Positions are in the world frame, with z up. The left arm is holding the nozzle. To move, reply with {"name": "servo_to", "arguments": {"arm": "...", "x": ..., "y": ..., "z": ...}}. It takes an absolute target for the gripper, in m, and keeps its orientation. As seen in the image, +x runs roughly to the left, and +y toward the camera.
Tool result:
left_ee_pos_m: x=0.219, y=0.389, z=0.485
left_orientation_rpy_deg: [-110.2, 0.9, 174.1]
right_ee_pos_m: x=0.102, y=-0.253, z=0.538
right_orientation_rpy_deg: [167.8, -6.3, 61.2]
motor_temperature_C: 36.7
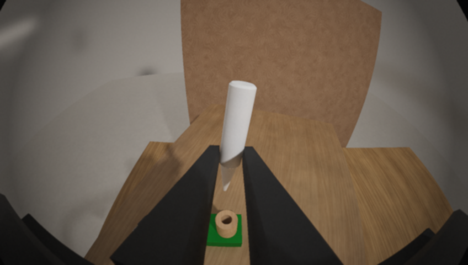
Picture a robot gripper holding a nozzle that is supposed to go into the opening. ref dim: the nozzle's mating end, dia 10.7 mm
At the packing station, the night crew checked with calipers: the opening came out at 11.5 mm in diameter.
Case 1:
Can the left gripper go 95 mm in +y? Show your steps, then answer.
Now at x=0.219, y=0.389, z=0.485
Move by x=0.000, y=0.095, z=0.000
x: 0.219 + 0.000 = 0.219
y: 0.389 + 0.095 = 0.484
z: 0.485 + 0.000 = 0.485
=> {"name": "servo_to", "arguments": {"arm": "left", "x": 0.219, "y": 0.484, "z": 0.485}}
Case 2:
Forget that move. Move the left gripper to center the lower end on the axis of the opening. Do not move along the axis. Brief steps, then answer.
Now at x=0.219, y=0.389, z=0.485
Move by x=-0.001, y=-0.010, z=0.000
x: 0.219 - 0.001 = 0.218
y: 0.389 - 0.010 = 0.379
z: 0.485 + 0.000 = 0.485
=> {"name": "servo_to", "arguments": {"arm": "left", "x": 0.218, "y": 0.379, "z": 0.485}}
